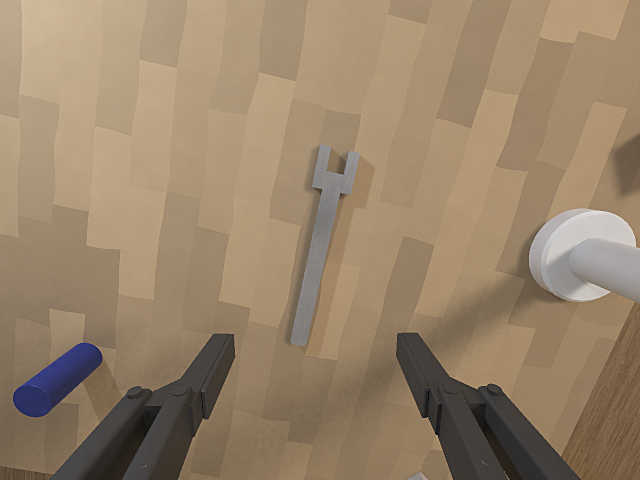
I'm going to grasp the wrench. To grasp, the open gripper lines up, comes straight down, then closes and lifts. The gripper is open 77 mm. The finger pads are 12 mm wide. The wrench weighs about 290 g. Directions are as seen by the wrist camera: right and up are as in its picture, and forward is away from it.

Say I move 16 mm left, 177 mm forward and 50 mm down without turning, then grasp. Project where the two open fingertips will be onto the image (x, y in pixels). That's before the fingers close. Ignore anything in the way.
[265, 336] and [339, 335]

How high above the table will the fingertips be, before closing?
5 mm

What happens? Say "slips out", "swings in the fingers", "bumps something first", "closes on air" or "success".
swings in the fingers
